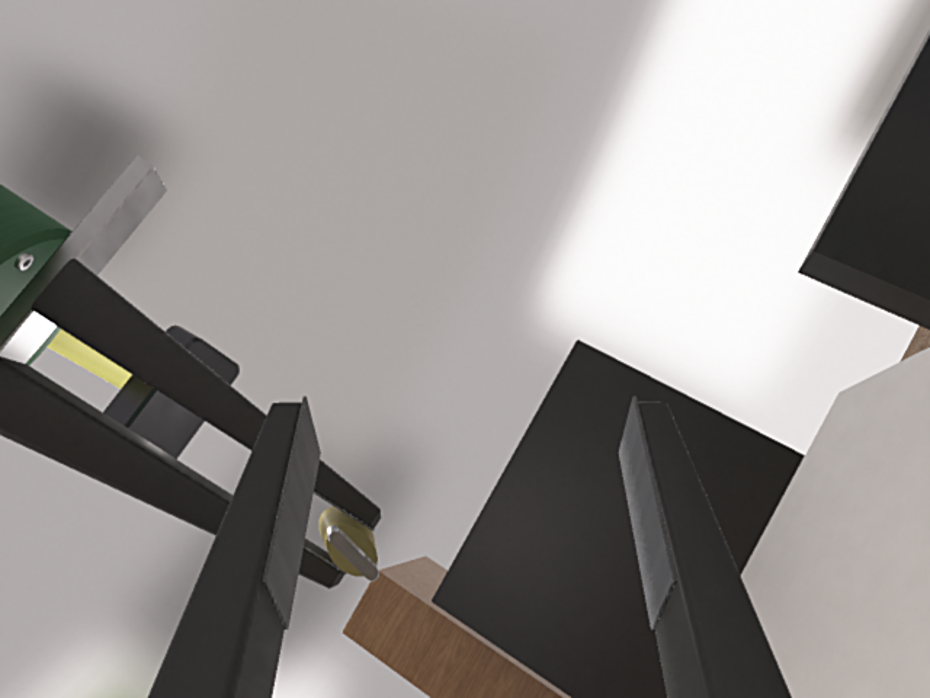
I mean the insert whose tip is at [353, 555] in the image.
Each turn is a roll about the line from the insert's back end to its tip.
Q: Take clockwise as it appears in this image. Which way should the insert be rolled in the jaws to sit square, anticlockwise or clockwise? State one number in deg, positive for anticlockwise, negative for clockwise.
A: 12
